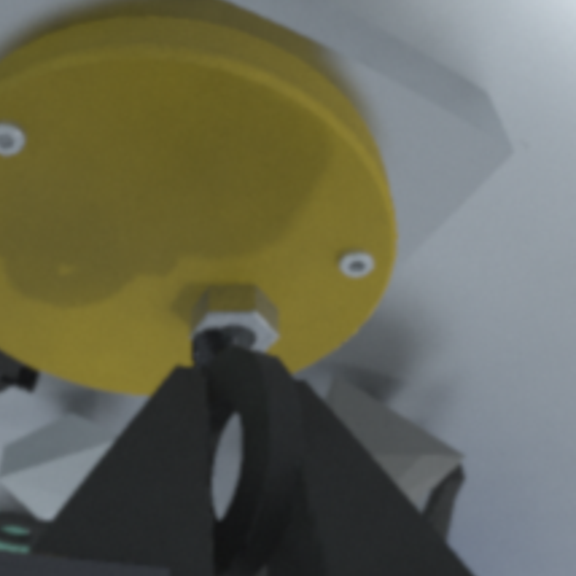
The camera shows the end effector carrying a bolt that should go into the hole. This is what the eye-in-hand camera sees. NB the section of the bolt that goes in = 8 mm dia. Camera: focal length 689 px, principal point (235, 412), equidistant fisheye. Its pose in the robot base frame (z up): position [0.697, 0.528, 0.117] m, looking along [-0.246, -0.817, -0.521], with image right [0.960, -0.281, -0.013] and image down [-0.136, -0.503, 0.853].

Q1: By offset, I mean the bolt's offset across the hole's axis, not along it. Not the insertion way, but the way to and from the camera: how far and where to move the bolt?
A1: 11.7 mm farther from the camera

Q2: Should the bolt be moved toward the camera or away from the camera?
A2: away from the camera

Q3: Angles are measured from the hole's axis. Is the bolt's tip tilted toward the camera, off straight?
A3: No.

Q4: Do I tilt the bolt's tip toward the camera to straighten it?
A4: Yes.

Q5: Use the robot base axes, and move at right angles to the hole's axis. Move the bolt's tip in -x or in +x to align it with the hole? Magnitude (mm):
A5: -x, 0.4 mm

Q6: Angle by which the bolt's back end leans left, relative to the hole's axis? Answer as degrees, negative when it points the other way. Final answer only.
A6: -6

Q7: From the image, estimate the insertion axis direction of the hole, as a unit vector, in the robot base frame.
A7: [0.00, 0.00, -1.00]

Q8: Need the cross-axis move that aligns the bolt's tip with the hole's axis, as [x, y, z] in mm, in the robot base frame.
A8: [-0.4, -12.2, 0.0]

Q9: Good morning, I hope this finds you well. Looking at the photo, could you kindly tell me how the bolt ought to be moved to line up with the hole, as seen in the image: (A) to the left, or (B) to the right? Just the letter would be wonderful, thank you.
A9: B

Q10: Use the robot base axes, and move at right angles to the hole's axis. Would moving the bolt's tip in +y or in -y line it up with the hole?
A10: -y

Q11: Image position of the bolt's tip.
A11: (214, 340)

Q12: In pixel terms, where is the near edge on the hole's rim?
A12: (234, 324)

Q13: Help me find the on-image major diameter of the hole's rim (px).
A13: 46 px

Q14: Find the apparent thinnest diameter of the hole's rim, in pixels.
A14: 28 px

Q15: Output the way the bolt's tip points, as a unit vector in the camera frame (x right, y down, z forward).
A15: [-0.09, -0.83, 0.55]

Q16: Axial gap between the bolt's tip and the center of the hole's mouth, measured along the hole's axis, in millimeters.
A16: 9.5 mm

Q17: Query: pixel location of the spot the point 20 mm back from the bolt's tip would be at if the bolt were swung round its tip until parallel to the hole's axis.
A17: (210, 447)

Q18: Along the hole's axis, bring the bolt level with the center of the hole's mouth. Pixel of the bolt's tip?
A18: (215, 297)

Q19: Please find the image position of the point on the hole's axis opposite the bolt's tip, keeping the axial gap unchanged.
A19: (233, 380)

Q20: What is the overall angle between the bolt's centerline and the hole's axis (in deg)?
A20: 6 deg

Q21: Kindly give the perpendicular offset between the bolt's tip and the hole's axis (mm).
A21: 12.2 mm
